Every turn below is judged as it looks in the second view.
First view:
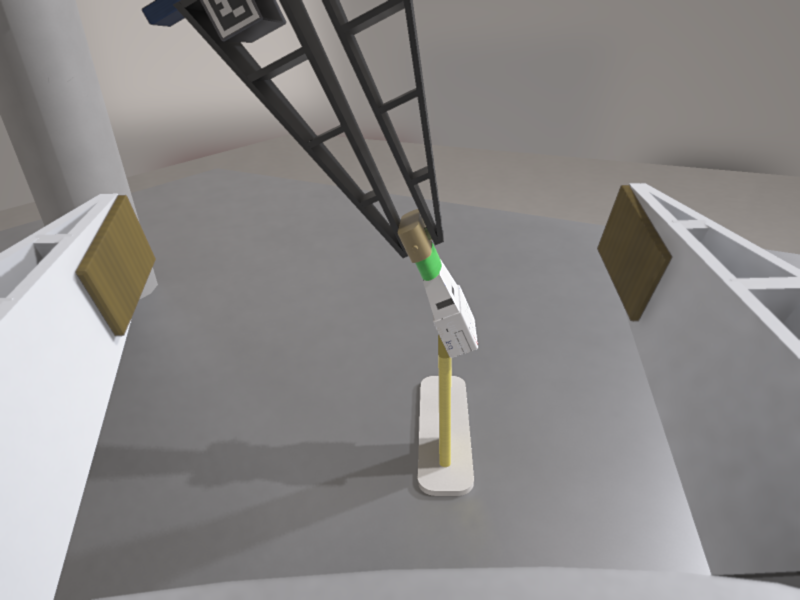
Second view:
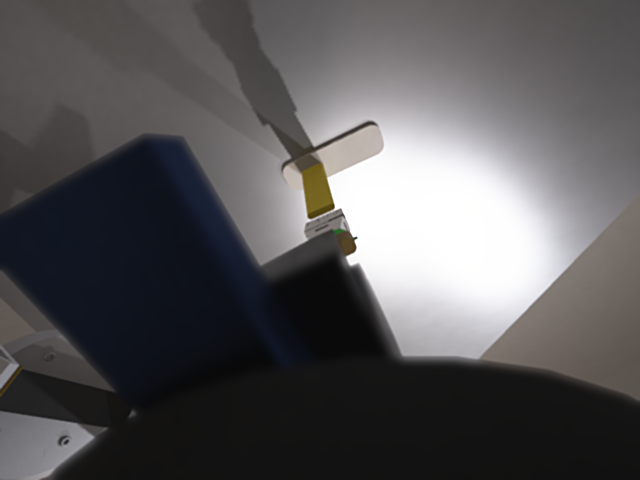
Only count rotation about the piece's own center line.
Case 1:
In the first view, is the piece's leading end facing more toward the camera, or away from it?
away
